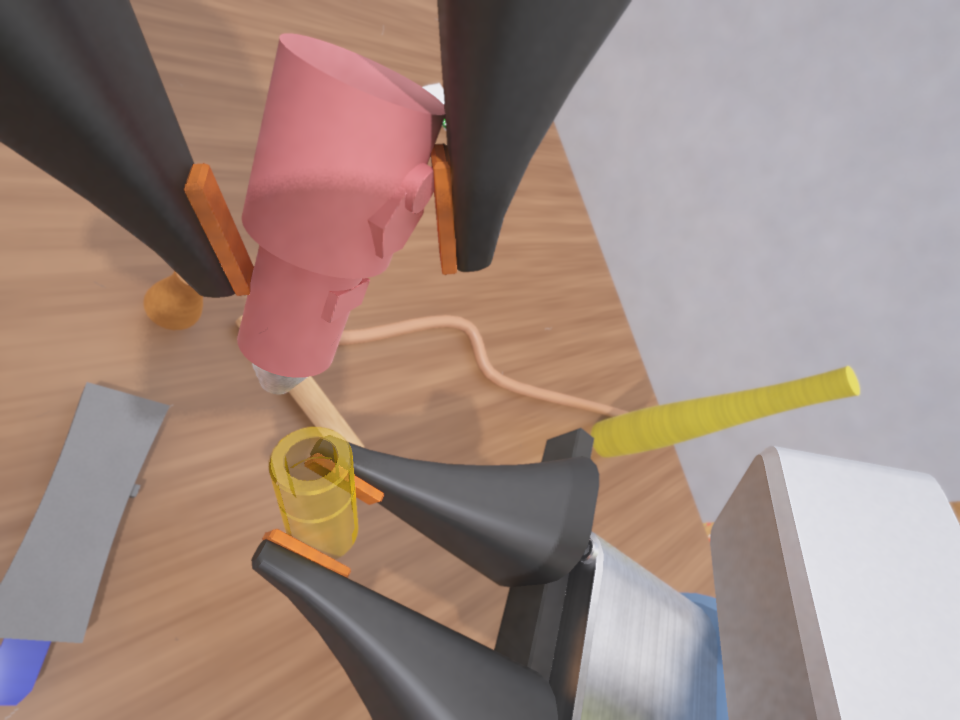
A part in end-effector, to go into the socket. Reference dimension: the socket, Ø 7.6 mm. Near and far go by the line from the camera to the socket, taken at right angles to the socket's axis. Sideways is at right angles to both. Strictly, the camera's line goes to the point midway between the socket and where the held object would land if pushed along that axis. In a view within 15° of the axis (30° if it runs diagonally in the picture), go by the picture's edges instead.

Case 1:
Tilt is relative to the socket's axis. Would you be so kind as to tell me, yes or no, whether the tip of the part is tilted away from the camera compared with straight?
No

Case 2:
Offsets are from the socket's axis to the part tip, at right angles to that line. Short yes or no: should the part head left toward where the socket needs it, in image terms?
No

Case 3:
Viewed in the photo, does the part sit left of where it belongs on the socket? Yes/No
Yes

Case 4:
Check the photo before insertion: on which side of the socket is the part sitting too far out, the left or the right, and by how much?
The left, 3 mm

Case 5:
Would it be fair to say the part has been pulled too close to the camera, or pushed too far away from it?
pushed

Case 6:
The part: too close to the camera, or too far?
Too far

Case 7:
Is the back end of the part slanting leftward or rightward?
It slants rightward.

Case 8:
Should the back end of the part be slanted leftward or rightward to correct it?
It should be slanted leftward.

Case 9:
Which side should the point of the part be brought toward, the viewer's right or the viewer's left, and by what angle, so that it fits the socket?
The viewer's right, 20°
